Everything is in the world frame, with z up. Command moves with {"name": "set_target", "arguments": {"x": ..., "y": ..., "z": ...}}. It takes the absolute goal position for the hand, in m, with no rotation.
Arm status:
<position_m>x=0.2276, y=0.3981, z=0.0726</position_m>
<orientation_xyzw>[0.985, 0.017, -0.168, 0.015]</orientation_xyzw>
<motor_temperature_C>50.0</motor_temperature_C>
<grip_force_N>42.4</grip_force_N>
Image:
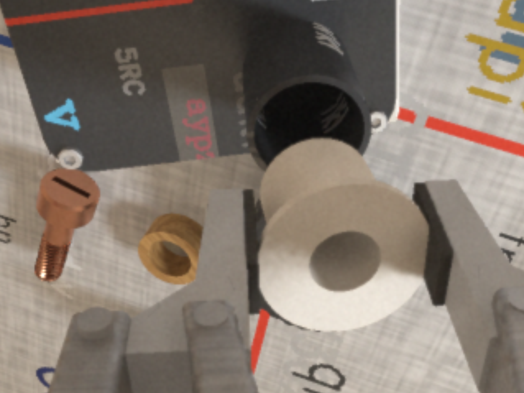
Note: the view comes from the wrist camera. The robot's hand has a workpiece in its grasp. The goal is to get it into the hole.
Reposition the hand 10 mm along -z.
{"name": "set_target", "arguments": {"x": 0.2276, "y": 0.3981, "z": 0.0626}}
